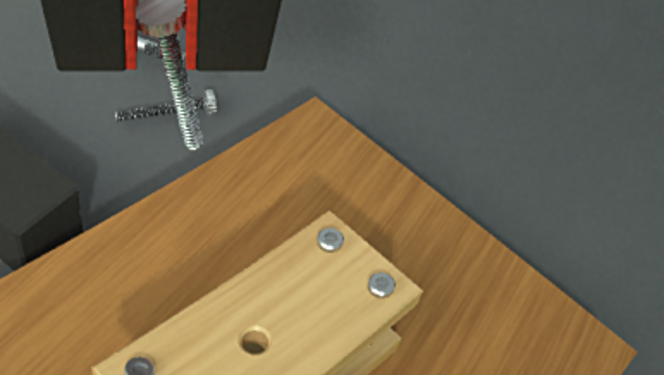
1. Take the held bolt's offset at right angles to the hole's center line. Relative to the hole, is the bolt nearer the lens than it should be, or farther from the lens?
Farther
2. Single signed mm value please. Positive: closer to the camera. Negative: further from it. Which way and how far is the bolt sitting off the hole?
-21
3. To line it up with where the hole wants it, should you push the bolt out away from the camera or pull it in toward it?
Pull in
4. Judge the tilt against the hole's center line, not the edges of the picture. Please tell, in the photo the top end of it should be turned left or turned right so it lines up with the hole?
right
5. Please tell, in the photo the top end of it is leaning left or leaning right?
left
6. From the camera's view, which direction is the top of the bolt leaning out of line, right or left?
Left
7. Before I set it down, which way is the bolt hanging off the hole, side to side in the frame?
Left
